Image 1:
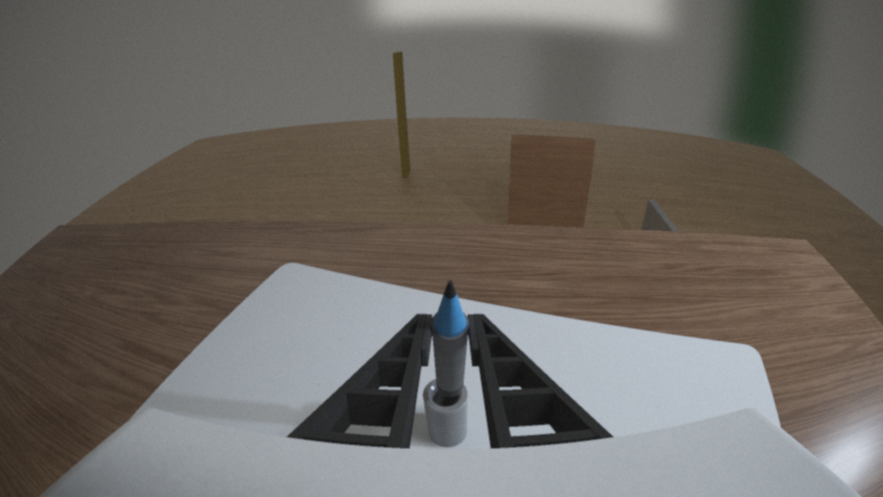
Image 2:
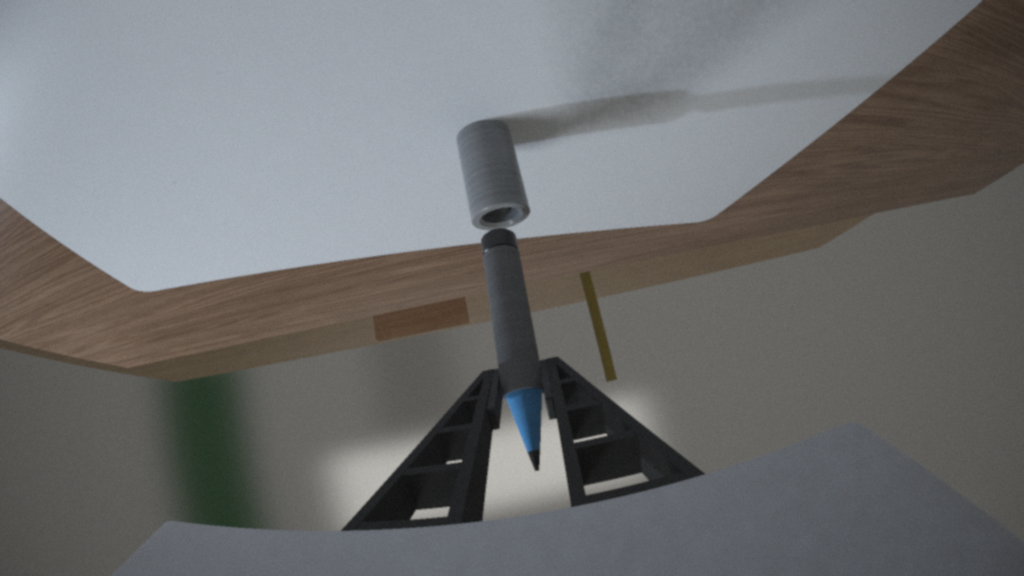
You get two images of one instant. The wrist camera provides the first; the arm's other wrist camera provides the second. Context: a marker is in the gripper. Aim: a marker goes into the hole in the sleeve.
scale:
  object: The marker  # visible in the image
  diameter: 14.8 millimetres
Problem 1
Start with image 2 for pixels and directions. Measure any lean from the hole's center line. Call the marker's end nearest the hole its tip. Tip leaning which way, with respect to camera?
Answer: Away from the camera.

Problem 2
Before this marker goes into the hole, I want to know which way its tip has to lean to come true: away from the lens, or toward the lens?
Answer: Toward the lens

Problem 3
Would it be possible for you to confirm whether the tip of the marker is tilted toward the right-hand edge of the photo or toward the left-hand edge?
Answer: It is tilted toward the right-hand edge.

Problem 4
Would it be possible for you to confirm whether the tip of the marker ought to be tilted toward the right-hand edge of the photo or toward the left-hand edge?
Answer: It ought to be tilted toward the left-hand edge.

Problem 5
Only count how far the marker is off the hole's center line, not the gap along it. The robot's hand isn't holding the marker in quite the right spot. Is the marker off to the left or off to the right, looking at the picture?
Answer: It's off to the left.

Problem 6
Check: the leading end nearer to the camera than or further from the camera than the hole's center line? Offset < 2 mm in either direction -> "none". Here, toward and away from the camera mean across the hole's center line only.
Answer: none
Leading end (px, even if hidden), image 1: [449, 385]
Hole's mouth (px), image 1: [445, 393]
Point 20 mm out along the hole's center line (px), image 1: [443, 372]
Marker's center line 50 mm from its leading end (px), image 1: [450, 343]
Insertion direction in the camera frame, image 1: [0.03, 0.84, 0.54]
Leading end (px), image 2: [498, 237]
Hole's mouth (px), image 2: [501, 217]
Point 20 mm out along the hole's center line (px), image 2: [510, 261]
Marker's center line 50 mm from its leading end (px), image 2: [516, 349]
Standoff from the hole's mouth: 8.7 mm
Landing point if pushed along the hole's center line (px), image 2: [494, 219]
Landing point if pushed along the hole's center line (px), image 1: [450, 394]

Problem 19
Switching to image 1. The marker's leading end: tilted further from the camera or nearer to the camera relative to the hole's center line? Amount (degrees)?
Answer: Further, 15.3°
